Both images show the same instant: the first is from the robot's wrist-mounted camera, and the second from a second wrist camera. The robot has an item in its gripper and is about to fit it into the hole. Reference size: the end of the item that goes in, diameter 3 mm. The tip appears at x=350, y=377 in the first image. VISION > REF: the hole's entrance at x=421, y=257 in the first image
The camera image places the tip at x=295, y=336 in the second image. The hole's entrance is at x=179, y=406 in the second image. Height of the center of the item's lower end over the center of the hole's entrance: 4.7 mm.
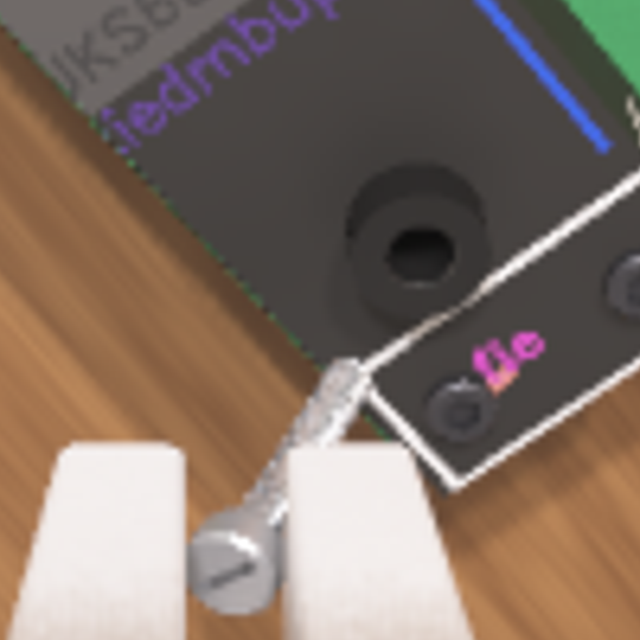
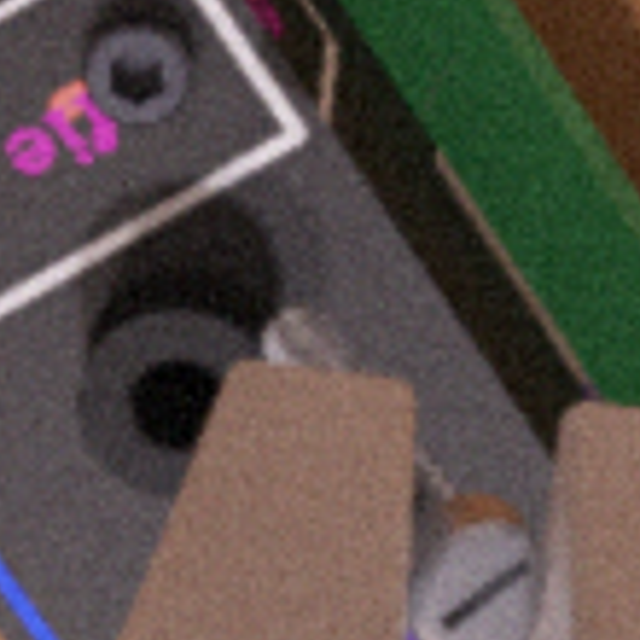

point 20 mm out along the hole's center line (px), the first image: x=450, y=425
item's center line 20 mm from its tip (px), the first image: x=243, y=550
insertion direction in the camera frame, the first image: [0.00, -0.36, 0.93]
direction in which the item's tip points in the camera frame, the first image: [0.35, -0.34, 0.87]
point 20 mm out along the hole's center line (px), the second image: x=141, y=625
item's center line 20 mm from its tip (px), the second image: x=459, y=559
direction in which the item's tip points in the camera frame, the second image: [-0.35, -0.31, 0.88]
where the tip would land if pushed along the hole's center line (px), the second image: x=300, y=292
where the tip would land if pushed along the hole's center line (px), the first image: x=346, y=340

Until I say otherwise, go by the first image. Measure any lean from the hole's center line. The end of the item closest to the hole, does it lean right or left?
It leans right.

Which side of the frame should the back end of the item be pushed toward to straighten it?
Right

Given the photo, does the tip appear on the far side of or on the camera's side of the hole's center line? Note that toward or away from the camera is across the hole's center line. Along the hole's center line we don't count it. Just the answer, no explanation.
far side
